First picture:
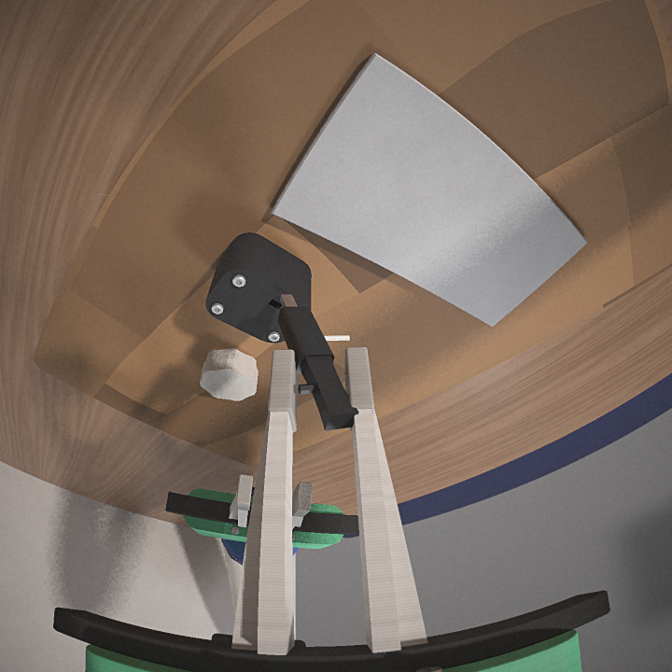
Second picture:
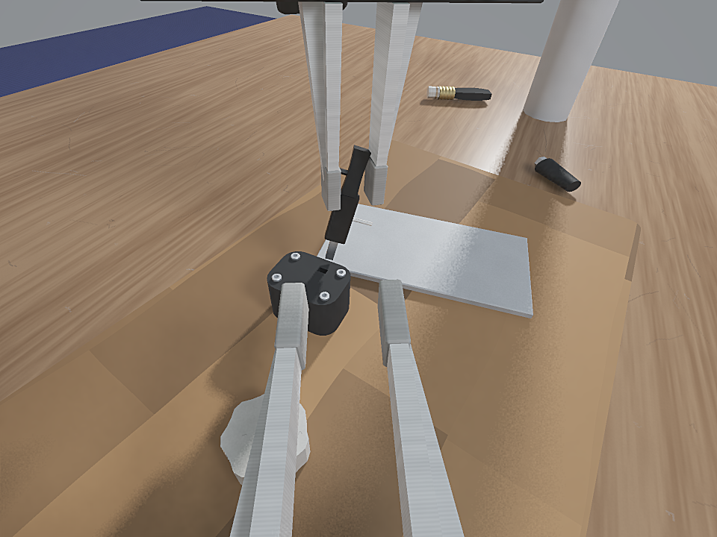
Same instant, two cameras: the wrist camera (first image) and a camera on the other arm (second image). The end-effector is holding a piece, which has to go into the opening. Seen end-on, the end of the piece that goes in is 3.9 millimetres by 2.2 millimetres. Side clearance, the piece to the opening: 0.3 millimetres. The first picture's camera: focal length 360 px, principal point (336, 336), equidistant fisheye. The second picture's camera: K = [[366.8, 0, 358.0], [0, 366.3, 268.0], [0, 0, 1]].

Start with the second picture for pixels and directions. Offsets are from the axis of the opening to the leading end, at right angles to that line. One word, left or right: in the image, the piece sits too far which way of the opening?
right
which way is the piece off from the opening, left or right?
right
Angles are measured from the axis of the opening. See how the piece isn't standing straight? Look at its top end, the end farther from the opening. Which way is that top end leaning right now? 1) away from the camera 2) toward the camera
1
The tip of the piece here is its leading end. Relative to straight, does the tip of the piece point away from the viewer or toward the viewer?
toward
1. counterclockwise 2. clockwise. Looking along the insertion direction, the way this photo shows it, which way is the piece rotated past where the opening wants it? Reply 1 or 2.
1
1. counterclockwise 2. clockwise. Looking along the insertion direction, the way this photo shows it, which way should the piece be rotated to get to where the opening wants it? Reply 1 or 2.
2
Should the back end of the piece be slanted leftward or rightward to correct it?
It should be slanted leftward.
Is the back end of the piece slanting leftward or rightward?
It slants rightward.
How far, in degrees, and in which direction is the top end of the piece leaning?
15.3° to the right
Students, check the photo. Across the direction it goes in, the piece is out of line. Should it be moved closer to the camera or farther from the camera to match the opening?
Closer
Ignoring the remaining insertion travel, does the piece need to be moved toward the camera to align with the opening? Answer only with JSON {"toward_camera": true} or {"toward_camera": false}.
{"toward_camera": true}
